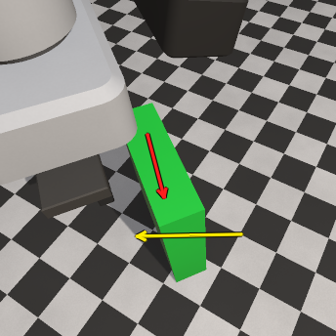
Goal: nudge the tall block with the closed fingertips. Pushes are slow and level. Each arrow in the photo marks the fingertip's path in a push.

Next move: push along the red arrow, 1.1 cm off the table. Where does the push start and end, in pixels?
From (147, 134) to (164, 197)

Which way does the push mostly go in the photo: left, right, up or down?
down

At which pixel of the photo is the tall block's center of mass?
(165, 199)

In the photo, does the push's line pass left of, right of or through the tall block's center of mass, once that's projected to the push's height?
Through it

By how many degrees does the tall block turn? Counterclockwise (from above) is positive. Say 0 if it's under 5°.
0
